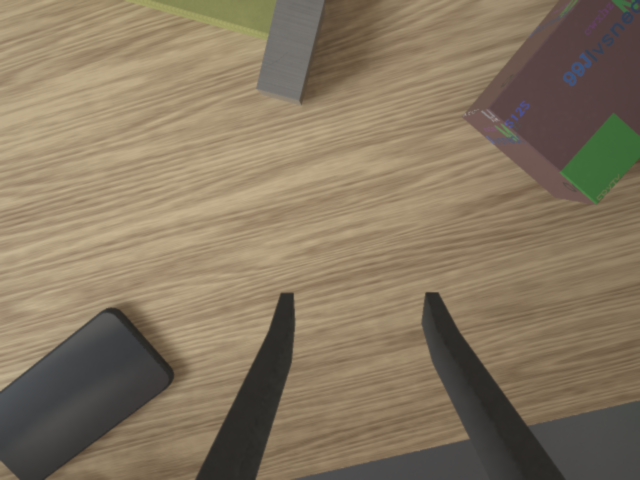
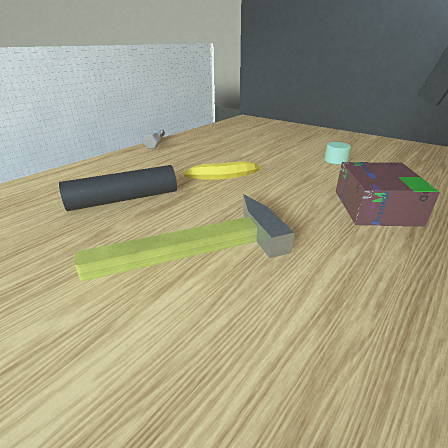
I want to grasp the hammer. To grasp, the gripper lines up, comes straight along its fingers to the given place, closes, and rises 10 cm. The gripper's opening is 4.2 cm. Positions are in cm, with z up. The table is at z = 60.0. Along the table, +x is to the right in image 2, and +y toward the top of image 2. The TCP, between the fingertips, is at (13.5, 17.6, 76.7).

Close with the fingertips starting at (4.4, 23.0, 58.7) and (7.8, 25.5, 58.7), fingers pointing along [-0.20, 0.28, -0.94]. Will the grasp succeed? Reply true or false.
false
